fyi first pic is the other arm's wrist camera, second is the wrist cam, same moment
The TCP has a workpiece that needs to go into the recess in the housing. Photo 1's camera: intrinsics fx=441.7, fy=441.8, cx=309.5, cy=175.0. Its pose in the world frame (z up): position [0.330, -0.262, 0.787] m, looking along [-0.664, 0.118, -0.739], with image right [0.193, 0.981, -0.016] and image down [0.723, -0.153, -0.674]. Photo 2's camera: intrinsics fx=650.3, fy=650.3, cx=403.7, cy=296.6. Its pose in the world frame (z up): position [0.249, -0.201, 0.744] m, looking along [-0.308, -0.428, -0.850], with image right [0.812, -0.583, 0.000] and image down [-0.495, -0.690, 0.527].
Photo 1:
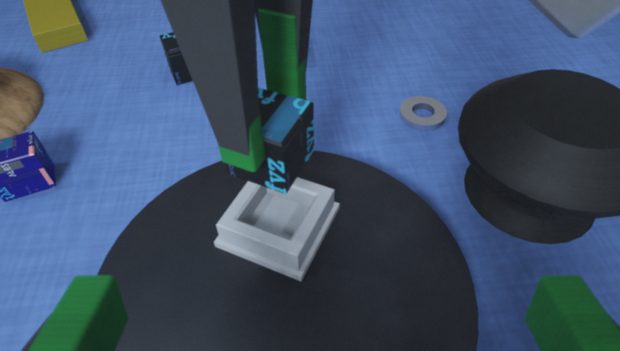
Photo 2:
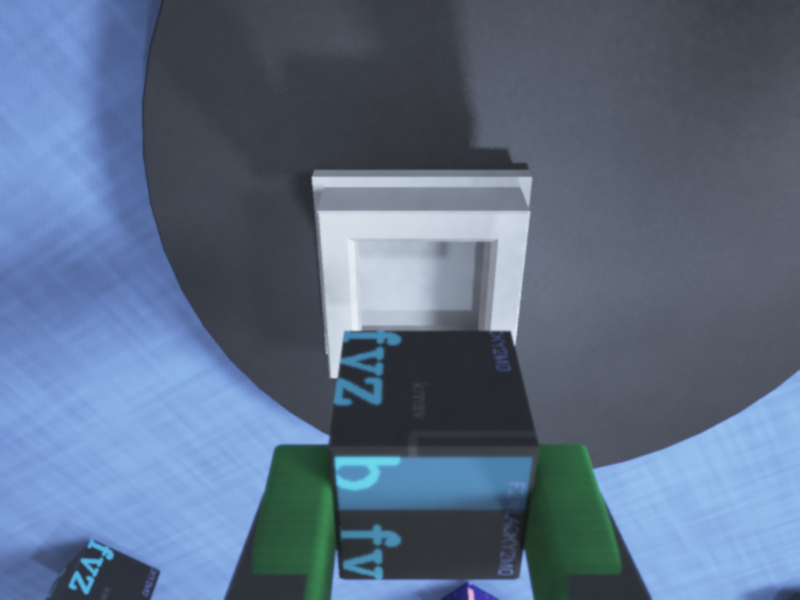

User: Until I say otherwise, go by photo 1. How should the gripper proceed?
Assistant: It's lined up and straight, so slide it straight in.
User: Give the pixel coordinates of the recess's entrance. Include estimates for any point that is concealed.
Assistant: (276, 206)
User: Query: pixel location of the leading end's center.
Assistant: (272, 163)
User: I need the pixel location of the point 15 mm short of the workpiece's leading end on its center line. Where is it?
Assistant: (268, 134)
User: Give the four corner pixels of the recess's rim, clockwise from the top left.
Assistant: (265, 177), (315, 194), (290, 238), (236, 218)
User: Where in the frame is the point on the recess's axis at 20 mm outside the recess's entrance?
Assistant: (273, 174)
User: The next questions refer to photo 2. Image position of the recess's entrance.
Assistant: (421, 302)
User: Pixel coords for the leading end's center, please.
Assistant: (425, 391)
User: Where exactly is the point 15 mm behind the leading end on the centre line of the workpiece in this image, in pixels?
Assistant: (428, 463)
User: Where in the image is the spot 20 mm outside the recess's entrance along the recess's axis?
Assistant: (424, 368)
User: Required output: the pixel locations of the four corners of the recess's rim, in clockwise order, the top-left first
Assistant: (353, 244), (492, 244), (483, 354), (358, 354)
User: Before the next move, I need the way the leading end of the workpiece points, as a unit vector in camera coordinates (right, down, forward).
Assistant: [0.00, -0.53, 0.85]
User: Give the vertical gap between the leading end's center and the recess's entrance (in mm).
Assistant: 25.8 mm
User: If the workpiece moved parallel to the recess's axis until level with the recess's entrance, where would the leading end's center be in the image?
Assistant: (421, 302)
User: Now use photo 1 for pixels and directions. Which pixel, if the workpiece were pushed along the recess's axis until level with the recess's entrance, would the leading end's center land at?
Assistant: (277, 206)
